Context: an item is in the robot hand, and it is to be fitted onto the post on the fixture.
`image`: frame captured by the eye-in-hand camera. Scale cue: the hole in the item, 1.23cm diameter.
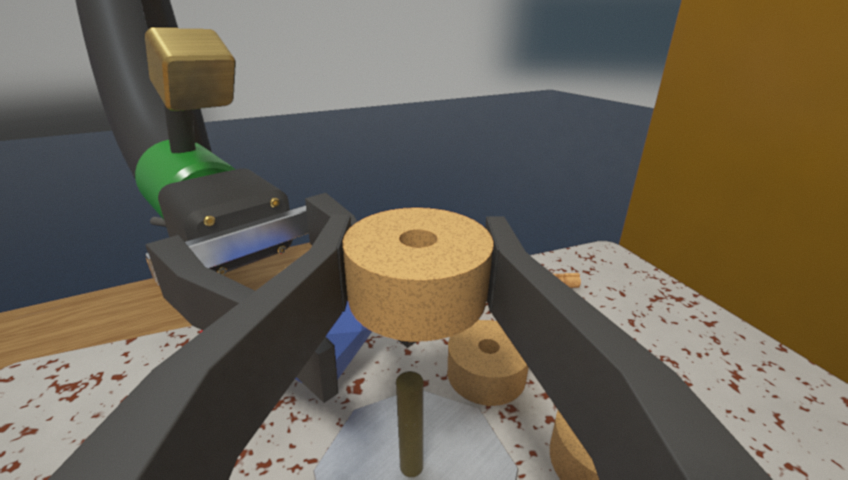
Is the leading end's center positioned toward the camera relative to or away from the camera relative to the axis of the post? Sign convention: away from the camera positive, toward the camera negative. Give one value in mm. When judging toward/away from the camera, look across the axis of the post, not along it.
-3

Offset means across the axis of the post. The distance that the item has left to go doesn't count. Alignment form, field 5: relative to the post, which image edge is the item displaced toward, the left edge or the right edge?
Right edge

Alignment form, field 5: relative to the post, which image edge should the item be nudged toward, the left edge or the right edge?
Left edge
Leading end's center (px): (417, 294)
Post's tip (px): (409, 381)
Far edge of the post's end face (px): (409, 371)
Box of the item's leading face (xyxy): [348, 259, 486, 341]
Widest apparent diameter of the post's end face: 28 px
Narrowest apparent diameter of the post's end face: 22 px
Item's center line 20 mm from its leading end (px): (418, 243)
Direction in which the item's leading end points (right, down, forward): [-0.02, 0.88, 0.48]
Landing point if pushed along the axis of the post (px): (418, 387)
